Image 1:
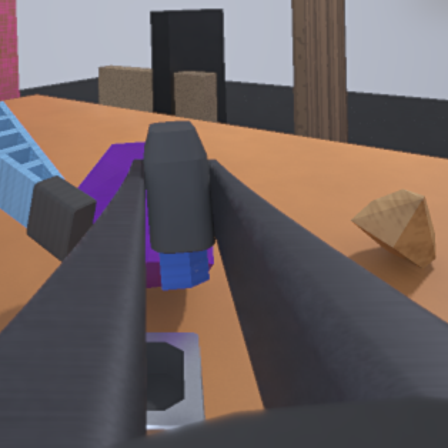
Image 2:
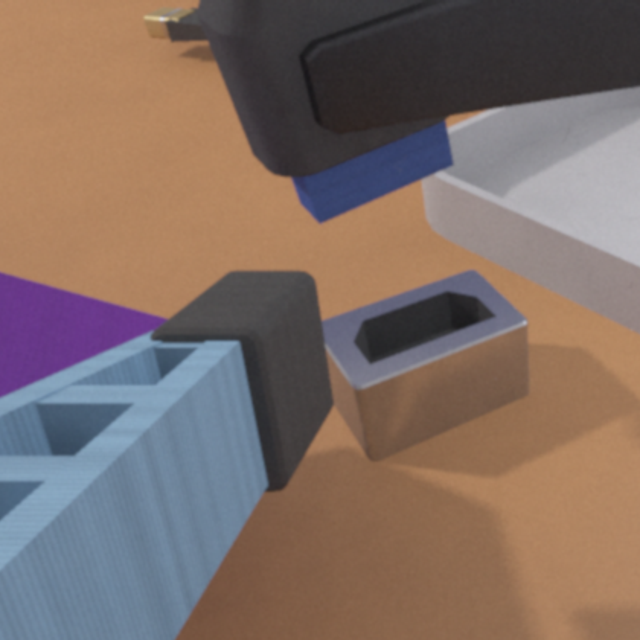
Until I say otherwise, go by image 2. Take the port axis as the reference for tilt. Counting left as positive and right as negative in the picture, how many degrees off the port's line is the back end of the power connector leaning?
5°

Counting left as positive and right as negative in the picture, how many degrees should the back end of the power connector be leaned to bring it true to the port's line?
-5°

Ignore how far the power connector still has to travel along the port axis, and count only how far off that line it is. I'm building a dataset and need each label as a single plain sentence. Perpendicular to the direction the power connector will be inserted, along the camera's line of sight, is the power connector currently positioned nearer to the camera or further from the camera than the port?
It is positioned further from the camera.

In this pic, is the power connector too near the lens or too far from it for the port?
Too far

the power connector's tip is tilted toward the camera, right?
no

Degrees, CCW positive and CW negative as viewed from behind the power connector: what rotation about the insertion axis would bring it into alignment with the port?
-4°

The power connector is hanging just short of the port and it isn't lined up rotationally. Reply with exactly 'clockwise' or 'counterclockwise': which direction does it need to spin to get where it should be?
clockwise

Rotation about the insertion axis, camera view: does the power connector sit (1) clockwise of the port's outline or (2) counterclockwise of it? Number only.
2

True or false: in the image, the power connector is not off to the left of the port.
False

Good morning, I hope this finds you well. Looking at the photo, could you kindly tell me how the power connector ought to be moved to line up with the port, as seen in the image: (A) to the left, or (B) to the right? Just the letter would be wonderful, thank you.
B
